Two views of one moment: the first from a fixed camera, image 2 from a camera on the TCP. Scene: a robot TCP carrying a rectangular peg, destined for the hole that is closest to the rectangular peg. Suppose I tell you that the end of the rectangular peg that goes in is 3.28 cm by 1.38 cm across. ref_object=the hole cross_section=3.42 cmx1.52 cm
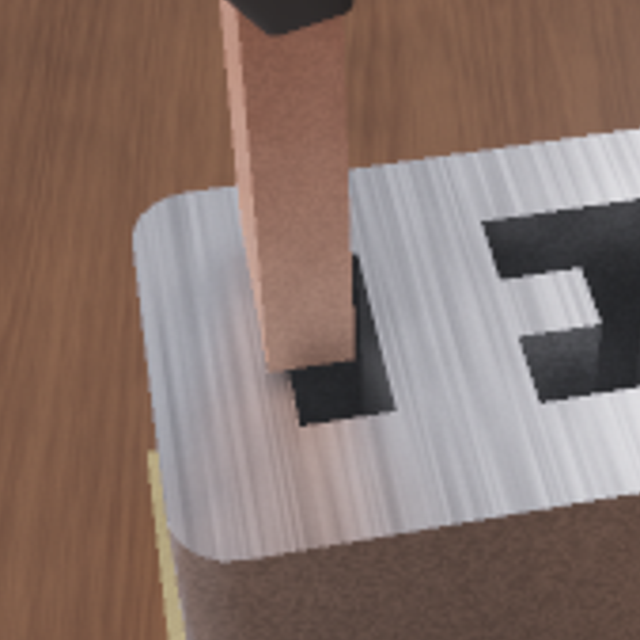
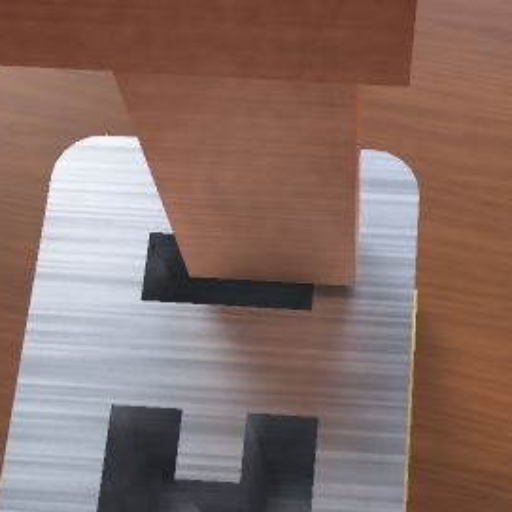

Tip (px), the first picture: (295, 289)
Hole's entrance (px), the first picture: (330, 335)
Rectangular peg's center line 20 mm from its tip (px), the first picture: (290, 202)
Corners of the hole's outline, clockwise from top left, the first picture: (268, 266), (357, 252), (396, 411), (299, 426)
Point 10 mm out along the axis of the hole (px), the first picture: (328, 293)
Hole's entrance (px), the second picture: (229, 270)
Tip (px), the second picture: (275, 249)
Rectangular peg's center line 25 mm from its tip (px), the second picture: (263, 182)
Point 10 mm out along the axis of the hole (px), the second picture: (223, 247)
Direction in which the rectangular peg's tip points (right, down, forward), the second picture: [0.01, 0.26, 0.97]
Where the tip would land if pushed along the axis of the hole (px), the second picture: (276, 254)
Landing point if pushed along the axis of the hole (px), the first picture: (296, 298)
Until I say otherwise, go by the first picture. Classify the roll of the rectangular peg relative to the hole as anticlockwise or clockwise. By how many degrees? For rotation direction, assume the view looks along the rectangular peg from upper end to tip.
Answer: 0 degrees
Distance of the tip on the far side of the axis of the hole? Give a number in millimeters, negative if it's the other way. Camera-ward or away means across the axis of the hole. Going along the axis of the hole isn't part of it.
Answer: 8.5
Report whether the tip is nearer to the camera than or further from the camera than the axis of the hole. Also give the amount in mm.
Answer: 8.5 mm further
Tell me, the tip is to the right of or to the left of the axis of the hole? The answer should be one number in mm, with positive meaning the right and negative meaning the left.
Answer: -5.1
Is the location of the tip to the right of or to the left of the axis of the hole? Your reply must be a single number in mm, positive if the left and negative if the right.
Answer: 5.1
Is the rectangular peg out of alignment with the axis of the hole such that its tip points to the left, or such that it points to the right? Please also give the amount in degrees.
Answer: 0 degrees
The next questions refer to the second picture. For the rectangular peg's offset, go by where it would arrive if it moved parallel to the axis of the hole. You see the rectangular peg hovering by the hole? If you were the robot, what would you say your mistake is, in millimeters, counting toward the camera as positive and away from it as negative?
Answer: -1.3 mm
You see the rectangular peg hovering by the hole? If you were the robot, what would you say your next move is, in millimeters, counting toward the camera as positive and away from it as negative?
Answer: +1.3 mm
